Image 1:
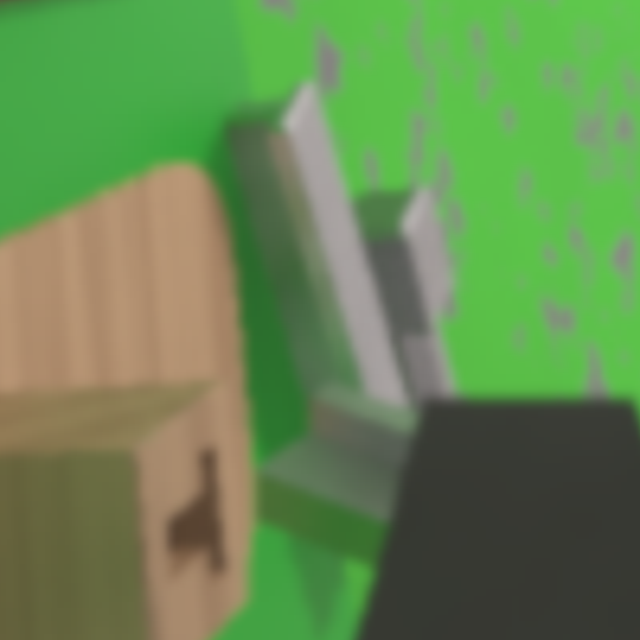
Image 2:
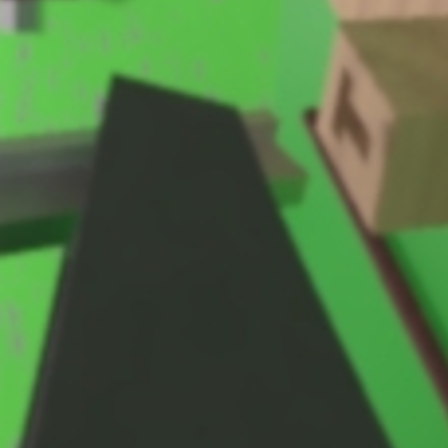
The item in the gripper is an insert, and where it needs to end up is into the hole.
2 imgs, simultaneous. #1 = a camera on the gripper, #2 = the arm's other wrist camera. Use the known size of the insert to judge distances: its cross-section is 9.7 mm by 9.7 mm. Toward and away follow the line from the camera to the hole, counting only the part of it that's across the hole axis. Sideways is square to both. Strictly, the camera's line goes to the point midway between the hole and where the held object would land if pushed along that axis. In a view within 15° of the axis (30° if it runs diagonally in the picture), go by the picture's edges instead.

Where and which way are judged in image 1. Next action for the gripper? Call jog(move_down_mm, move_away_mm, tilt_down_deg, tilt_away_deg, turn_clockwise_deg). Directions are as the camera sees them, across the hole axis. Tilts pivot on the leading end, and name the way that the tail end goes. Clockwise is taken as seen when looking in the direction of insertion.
jog(4.2, 2.3, -17, 12, 8)
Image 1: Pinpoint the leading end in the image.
(289, 464)
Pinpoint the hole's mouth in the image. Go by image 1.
(195, 528)
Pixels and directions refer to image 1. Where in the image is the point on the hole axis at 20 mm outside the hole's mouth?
(422, 520)
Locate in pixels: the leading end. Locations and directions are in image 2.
(285, 164)
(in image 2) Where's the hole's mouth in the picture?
(352, 123)
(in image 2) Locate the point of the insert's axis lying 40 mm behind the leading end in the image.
(31, 202)
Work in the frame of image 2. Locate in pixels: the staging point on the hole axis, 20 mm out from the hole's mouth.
(213, 134)
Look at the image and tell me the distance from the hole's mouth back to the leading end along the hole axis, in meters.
0.009 m
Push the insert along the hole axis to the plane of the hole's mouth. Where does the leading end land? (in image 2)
(349, 159)
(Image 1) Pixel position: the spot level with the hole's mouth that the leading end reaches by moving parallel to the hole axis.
(184, 469)
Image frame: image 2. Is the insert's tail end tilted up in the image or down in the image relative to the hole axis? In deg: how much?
down, 2°
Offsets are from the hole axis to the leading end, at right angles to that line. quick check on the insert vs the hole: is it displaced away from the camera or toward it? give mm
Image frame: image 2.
away from the camera, 3 mm
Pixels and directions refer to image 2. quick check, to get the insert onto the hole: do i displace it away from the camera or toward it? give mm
toward the camera, 3 mm
